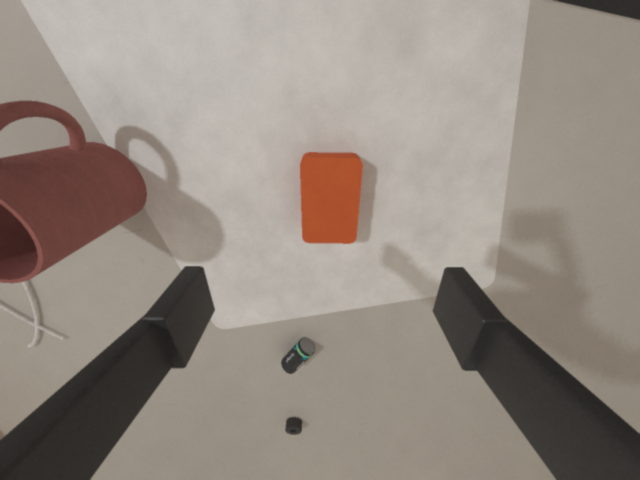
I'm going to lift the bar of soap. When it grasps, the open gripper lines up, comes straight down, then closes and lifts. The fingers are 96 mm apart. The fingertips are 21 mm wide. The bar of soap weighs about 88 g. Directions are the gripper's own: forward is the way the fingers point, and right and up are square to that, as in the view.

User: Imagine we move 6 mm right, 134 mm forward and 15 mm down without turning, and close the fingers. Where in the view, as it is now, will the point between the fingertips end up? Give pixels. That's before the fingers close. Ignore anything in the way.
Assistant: (330, 206)

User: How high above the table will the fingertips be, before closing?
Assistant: 30 mm

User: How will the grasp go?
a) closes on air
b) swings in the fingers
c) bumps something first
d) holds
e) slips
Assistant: a
